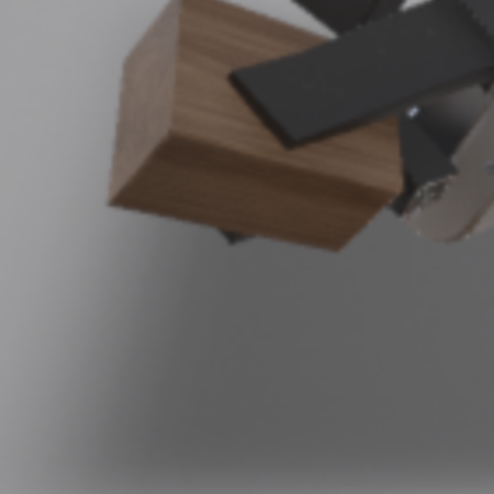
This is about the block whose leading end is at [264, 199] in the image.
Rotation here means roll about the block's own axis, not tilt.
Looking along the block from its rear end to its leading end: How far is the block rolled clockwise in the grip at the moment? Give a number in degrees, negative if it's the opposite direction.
-8
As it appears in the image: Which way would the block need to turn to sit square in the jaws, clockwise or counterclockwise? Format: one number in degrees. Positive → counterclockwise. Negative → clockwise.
8
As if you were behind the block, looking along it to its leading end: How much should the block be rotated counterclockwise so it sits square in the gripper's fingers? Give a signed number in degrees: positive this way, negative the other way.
-8
